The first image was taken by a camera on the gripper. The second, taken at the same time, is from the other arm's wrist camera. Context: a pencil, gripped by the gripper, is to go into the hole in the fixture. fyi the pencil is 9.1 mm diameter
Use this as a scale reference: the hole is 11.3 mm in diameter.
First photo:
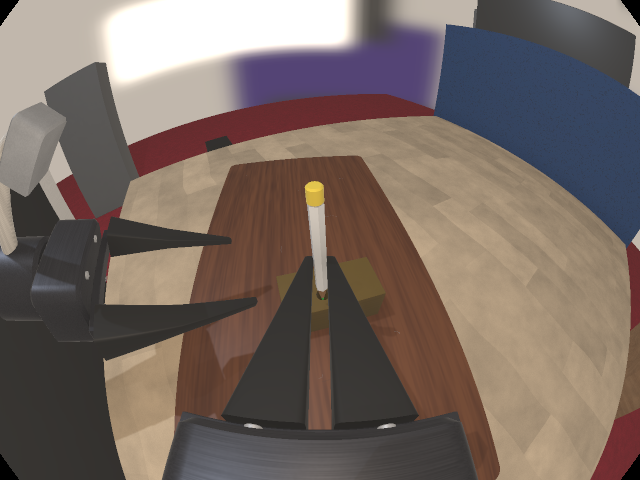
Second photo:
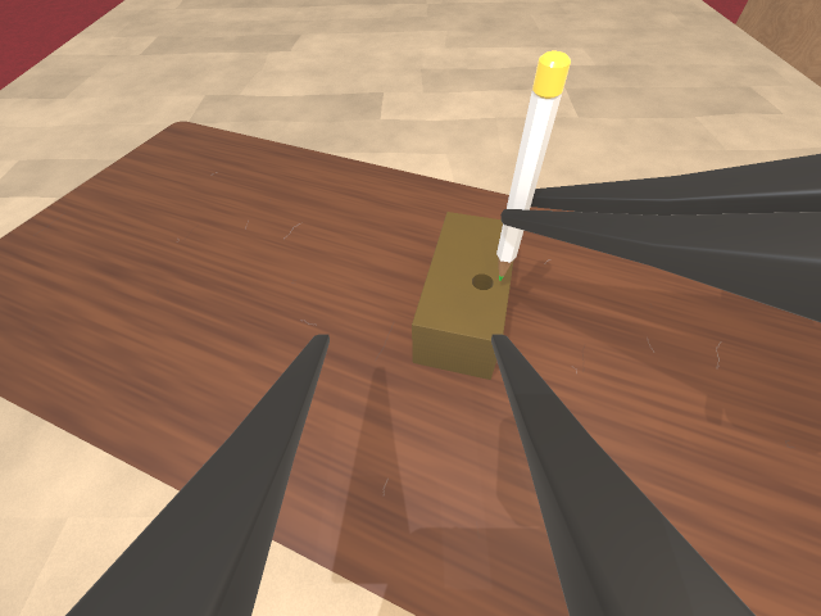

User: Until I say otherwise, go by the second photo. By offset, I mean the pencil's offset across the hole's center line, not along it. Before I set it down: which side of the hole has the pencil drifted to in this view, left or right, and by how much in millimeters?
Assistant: Right, 9 millimeters

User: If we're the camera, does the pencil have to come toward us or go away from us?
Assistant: away from us

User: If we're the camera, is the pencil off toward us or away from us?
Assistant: toward us

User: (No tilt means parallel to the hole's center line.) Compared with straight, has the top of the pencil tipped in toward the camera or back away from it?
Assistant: It has tipped 3 degrees in toward the camera.

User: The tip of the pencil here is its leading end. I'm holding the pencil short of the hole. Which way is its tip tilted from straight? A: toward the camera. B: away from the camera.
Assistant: B

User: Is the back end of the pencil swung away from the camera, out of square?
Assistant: No
